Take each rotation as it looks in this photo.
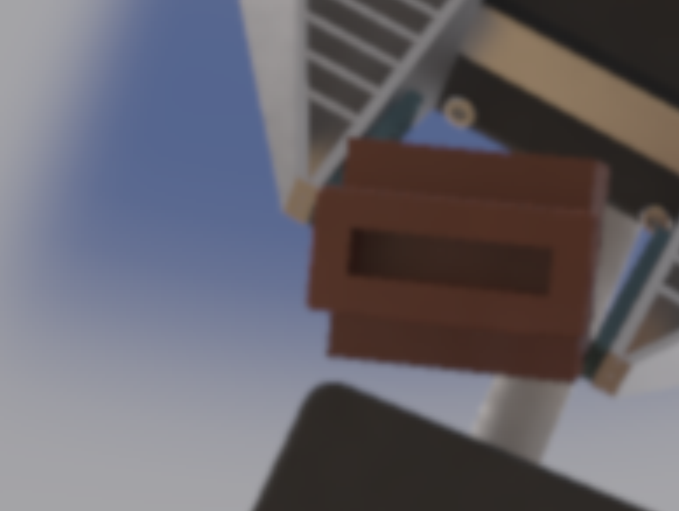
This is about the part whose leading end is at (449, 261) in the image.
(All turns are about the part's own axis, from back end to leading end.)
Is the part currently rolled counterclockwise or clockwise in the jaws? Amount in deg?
23.3° counterclockwise
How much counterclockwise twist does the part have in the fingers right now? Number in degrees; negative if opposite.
23.3
